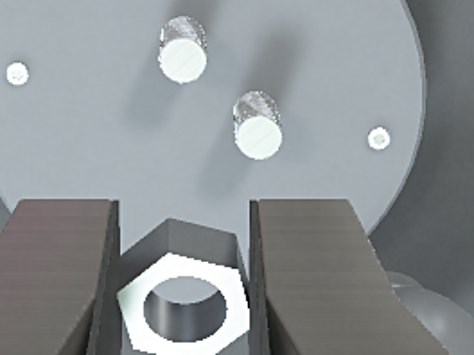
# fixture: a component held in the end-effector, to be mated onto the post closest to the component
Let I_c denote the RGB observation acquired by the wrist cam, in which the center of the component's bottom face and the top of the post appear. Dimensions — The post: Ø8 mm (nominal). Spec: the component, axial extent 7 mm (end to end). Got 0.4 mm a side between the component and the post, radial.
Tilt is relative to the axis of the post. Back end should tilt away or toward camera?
toward
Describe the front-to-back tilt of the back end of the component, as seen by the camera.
Leaning away from the camera
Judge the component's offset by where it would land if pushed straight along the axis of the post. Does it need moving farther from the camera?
Yes.
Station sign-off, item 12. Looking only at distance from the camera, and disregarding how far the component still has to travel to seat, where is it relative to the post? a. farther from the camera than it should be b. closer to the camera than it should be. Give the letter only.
b
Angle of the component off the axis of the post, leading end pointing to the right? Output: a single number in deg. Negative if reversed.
0
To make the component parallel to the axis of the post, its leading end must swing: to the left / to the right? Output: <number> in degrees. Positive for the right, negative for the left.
0
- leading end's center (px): (184, 271)
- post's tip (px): (183, 60)
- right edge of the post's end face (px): (206, 60)
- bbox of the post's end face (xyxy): [159, 38, 206, 82]
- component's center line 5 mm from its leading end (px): (185, 299)
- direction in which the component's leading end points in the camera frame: [-0.02, -0.51, 0.86]
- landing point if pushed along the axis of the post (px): (183, 55)
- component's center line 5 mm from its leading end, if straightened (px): (185, 291)
